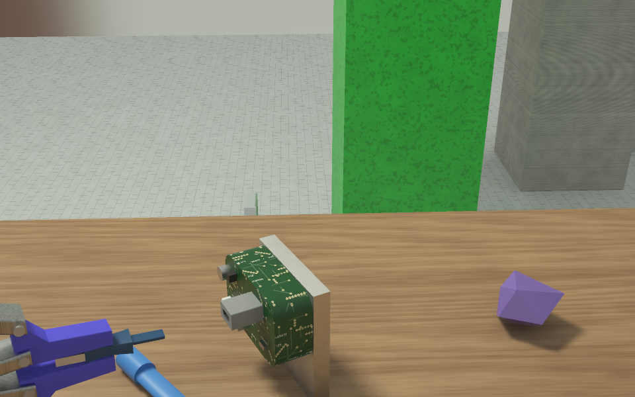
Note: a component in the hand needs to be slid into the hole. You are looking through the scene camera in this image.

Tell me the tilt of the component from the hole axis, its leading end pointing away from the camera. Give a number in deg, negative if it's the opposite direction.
-3
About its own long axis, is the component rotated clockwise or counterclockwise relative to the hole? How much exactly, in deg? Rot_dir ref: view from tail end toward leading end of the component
Can't tell exactly from this view: somewhere between 7° clockwise and 27° counterclockwise. A closer look or another angle would help.
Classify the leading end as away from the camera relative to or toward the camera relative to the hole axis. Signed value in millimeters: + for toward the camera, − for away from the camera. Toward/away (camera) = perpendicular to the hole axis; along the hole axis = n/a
-10.4
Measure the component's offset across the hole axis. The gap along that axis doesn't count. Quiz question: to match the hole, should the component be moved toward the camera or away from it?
Toward it
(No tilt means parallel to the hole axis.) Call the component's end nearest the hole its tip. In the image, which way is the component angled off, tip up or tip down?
Tip down
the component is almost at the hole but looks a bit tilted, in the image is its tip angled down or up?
its tip is angled down.
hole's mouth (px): (226, 315)
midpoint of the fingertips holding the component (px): (110, 344)
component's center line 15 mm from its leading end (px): (131, 340)
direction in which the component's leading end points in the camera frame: [0.92, -0.13, 0.37]
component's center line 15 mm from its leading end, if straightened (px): (132, 344)
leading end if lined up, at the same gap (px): (168, 333)
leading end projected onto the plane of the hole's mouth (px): (220, 316)
